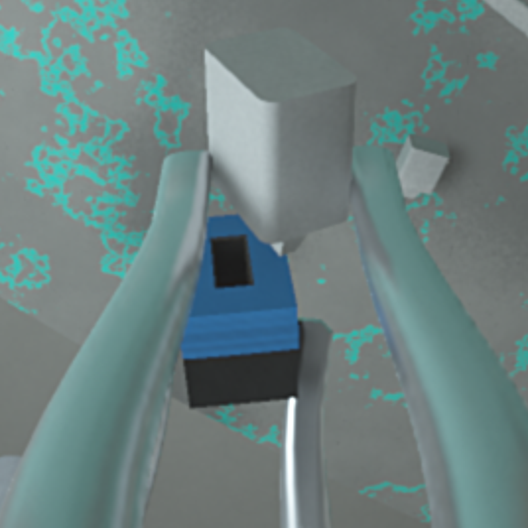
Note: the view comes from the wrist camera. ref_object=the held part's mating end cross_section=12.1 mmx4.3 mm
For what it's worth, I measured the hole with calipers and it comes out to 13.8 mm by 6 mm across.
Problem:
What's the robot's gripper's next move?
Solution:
Turn the held part 20° clockwise, as seen from its rear end. Move the held part 8.1 mm to the left and 9.1 mm further from the camera. Then slide it straight in.

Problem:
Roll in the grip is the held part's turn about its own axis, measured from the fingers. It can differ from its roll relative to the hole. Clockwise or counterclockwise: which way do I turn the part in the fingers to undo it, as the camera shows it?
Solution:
clockwise

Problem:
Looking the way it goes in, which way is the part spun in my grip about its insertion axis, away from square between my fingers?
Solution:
Counterclockwise

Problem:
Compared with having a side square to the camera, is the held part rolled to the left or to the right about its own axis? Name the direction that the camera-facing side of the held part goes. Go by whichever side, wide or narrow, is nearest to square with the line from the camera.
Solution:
right

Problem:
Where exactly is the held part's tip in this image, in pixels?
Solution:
(276, 240)

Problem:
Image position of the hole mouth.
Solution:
(231, 260)

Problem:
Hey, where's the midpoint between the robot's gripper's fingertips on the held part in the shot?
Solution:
(278, 157)

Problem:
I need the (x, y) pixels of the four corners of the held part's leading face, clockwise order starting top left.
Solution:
(258, 230), (273, 225), (295, 251), (280, 256)

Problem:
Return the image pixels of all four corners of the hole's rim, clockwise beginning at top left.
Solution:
(212, 238), (244, 236), (251, 283), (217, 286)

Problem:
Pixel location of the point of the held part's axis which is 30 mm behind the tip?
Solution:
(277, 79)

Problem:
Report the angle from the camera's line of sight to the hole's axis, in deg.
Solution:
51°

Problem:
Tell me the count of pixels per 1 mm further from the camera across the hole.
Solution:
3.5

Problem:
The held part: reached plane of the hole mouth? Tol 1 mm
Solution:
no

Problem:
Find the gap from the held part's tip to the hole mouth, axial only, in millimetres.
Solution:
11.3 mm

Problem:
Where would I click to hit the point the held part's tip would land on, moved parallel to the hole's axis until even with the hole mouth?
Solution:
(278, 291)

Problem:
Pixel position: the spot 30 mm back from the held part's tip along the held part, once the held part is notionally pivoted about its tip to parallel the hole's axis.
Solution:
(271, 79)
